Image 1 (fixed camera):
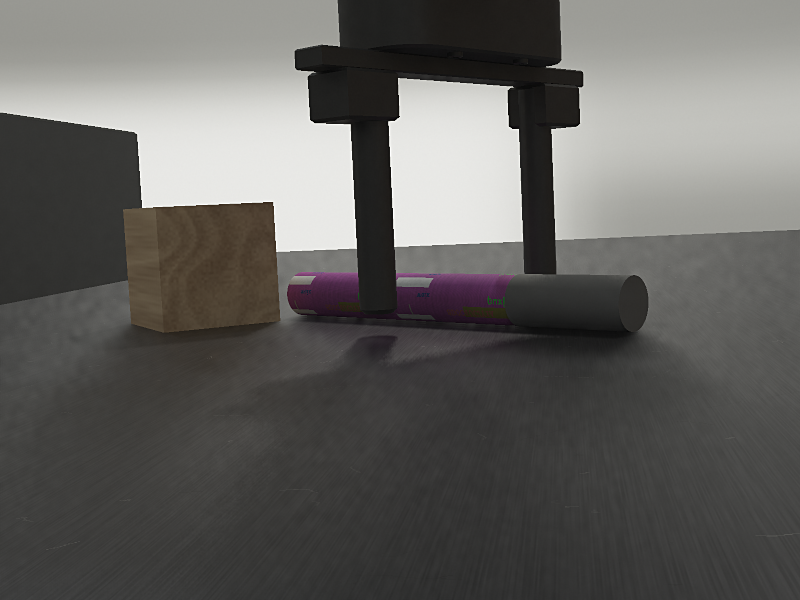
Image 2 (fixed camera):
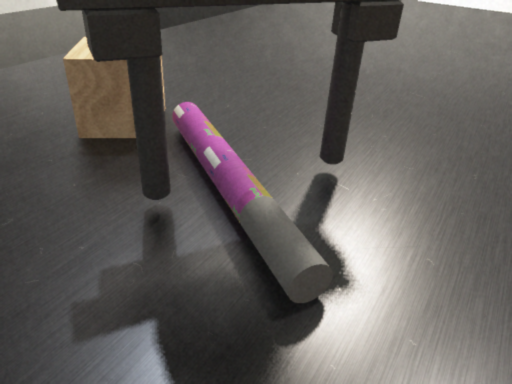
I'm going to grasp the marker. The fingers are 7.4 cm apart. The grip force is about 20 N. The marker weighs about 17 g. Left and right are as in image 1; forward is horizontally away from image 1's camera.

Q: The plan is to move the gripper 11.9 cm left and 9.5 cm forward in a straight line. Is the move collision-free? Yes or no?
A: No
